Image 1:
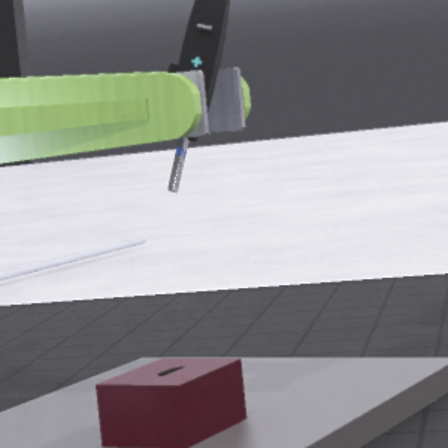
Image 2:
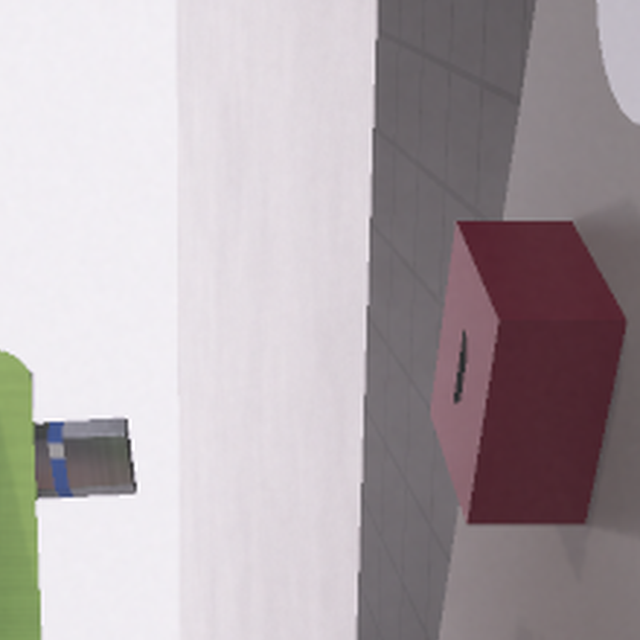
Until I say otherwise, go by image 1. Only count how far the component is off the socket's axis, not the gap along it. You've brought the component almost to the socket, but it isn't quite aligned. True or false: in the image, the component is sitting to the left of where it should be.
False

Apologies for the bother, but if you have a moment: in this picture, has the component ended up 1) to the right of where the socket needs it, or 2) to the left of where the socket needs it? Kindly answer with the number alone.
1

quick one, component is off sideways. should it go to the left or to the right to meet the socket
to the left

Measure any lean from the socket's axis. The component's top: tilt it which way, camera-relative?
Toward the camera.

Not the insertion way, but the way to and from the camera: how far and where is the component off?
7.5 mm too far from the camera

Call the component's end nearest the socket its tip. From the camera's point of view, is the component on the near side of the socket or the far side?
The far side.

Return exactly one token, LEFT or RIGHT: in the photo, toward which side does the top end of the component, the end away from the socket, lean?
RIGHT

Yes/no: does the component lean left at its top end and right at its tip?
no

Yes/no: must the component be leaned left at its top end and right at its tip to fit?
yes
